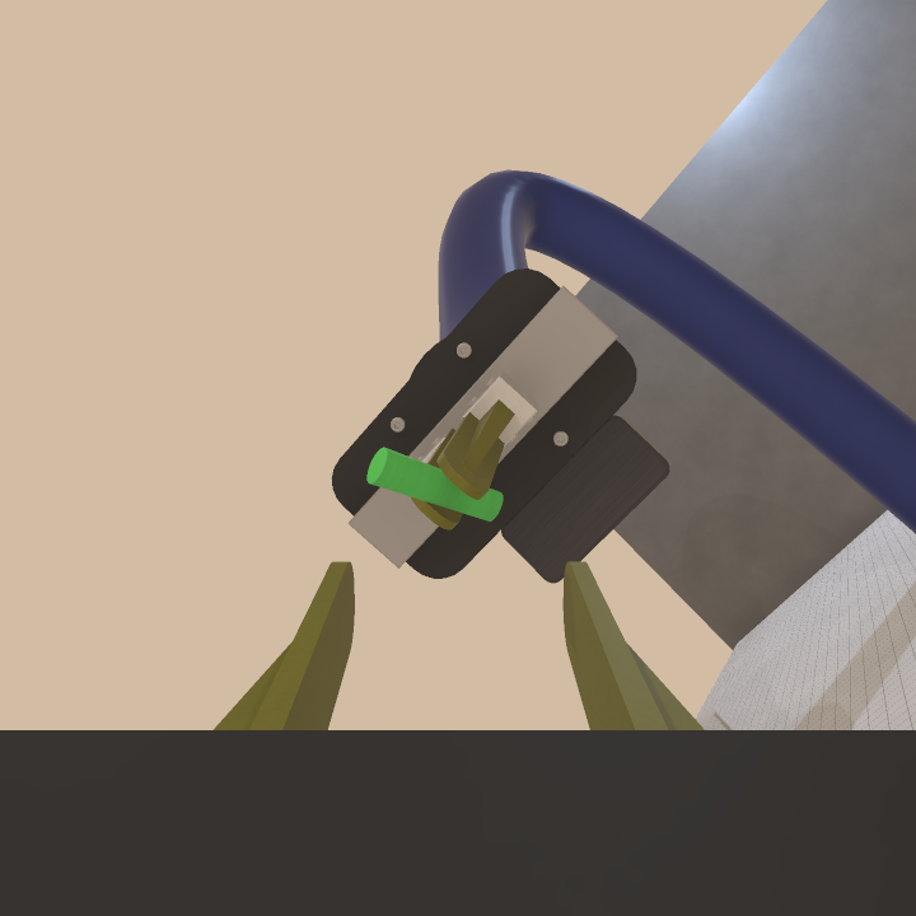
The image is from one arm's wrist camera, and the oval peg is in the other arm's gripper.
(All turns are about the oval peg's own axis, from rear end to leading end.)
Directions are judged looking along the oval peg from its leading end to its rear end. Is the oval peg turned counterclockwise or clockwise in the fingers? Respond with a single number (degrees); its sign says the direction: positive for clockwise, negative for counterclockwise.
-23
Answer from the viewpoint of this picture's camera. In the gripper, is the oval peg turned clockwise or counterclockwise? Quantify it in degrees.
23° counterclockwise
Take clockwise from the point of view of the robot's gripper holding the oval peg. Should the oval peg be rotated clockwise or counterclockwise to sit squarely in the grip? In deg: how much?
23° counterclockwise
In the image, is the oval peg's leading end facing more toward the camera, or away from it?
toward
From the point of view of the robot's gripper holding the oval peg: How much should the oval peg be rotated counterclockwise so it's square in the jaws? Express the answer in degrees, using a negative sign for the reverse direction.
23
